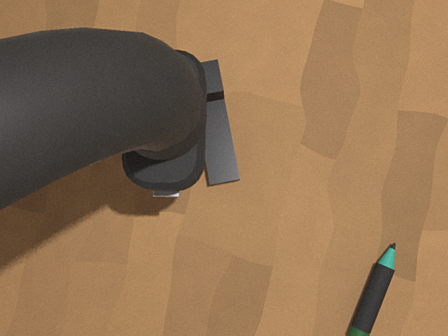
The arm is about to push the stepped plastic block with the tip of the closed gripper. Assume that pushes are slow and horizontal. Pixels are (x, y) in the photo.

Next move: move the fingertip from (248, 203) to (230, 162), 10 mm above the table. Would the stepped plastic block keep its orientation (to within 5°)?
Yes.

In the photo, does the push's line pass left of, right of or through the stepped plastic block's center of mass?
Through it

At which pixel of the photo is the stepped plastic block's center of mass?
(211, 109)

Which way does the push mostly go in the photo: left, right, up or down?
up
